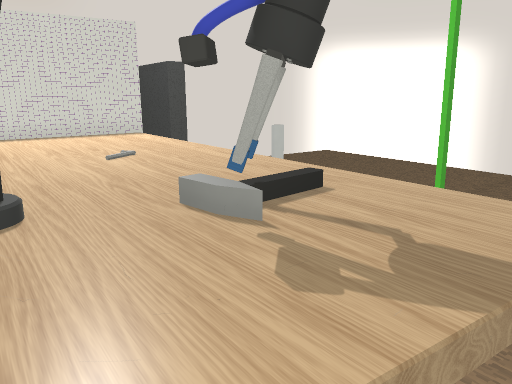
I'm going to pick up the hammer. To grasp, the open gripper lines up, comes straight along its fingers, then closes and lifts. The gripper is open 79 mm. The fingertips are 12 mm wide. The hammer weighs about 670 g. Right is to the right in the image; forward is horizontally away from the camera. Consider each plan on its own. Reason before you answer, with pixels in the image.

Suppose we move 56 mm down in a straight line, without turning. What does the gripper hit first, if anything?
Path of the gripper's tip: (240, 162) to (241, 214)
Height above the table: 48 mm to -8 mm
After 25 mm, a finger hits the hammer at (252, 179).
Answer: The hammer

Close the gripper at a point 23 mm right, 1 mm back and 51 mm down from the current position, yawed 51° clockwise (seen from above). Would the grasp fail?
Open fingertips: (231, 215) and (292, 204)
Their height above the table: -2 mm
Way in: a finger hits the hammer at (237, 188).
Answer: Yes
